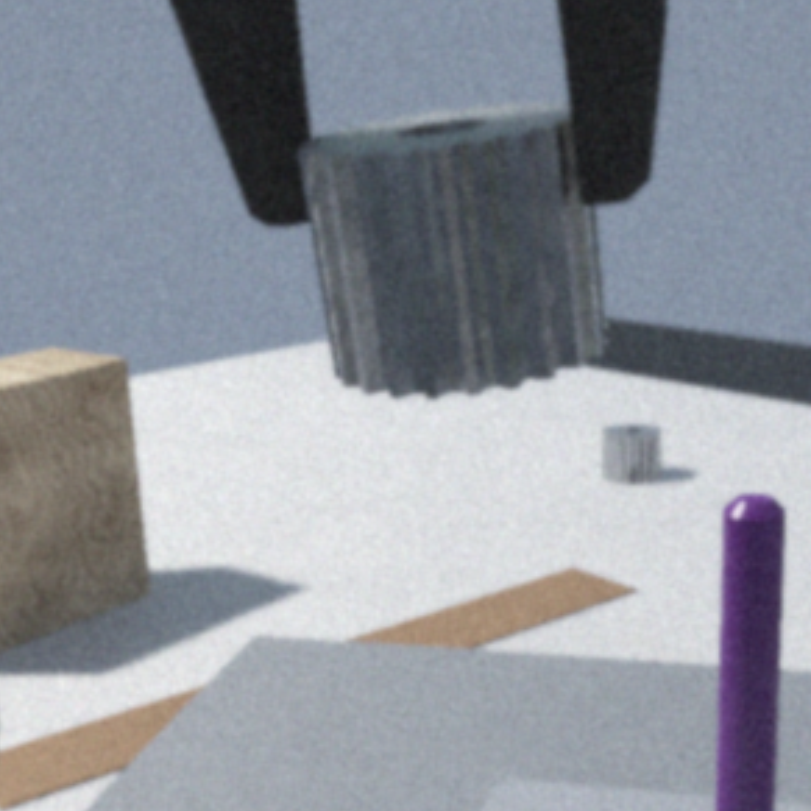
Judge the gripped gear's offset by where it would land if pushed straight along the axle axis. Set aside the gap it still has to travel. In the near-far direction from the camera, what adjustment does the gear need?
Move it farther from the camera.
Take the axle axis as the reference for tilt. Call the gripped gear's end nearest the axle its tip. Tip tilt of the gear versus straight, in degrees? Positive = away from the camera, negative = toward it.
+6°
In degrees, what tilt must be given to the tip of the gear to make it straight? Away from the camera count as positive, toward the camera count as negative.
-6°
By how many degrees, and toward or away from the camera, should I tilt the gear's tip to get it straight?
6 degrees, toward the camera.
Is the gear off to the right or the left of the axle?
It's off to the left.
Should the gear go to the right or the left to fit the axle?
It should go to the right.
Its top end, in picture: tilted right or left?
left
